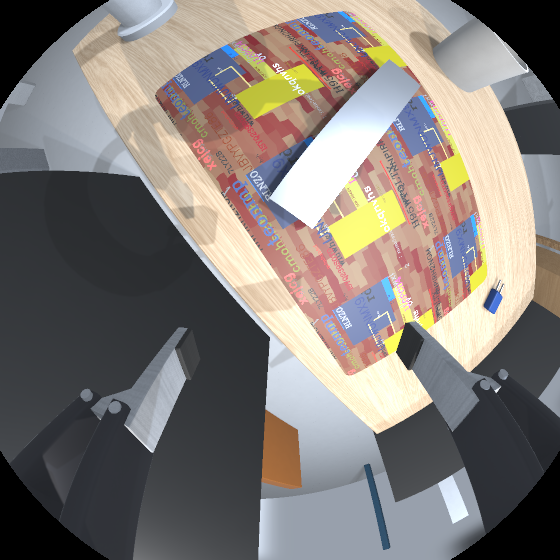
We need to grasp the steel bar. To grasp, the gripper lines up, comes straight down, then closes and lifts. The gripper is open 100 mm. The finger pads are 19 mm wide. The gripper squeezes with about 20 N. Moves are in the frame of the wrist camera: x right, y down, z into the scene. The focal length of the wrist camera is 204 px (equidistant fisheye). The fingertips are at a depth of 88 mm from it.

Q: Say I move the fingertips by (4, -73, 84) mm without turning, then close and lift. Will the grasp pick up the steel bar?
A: No
